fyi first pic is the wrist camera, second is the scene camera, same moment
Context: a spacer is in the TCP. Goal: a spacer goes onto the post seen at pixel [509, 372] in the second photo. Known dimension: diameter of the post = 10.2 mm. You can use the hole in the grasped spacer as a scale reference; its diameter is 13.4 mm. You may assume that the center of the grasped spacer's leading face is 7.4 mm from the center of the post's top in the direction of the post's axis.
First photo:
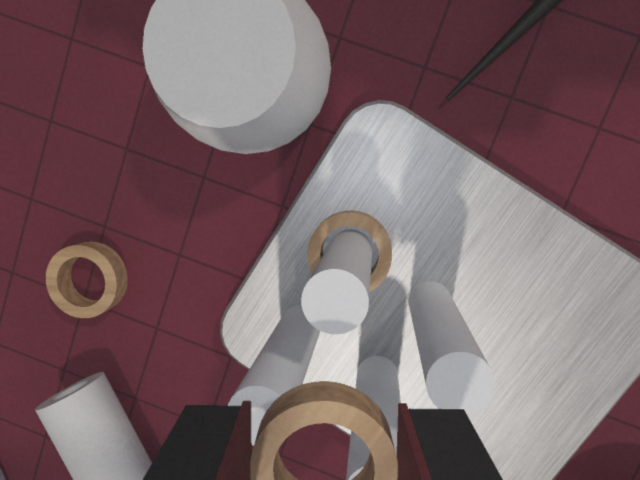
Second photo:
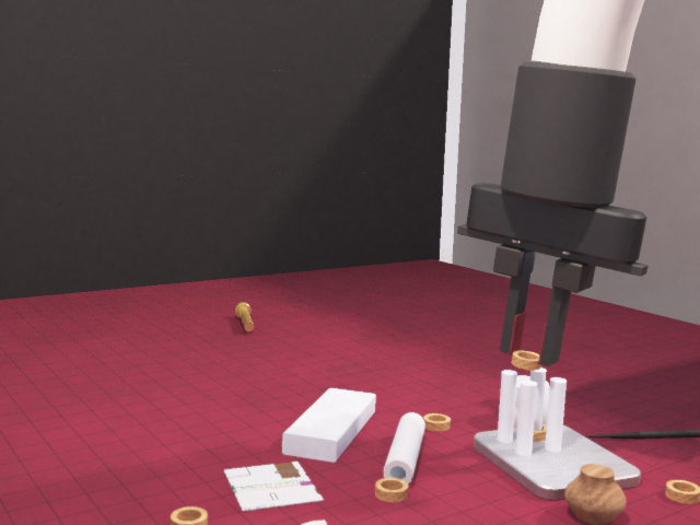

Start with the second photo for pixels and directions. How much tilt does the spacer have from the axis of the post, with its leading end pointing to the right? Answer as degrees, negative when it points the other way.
-5.0
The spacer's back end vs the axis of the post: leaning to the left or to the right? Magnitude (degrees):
5.0° right
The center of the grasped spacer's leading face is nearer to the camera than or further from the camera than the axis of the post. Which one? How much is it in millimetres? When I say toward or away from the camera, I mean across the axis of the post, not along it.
4.5 mm nearer
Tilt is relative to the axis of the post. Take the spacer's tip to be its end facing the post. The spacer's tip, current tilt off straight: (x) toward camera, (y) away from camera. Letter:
y
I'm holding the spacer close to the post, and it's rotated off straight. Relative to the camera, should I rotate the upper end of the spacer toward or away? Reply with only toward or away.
away
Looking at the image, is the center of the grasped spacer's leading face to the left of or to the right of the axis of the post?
right
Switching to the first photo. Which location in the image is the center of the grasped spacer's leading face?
(324, 444)
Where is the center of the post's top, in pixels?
(257, 416)
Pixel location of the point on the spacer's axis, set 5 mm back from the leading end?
(323, 464)
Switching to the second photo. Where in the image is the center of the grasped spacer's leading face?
(526, 365)
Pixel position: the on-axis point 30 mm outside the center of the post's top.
(512, 328)
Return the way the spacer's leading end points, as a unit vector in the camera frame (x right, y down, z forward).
[-0.11, 0.97, 0.23]
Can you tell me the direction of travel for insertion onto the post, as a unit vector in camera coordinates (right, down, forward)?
[-0.03, 0.98, 0.18]
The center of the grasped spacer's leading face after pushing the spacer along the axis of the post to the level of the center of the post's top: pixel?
(525, 376)
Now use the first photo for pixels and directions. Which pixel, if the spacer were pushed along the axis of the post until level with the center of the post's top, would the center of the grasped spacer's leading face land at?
(328, 419)
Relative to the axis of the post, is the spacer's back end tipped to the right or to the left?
right
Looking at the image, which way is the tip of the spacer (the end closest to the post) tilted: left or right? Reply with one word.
left
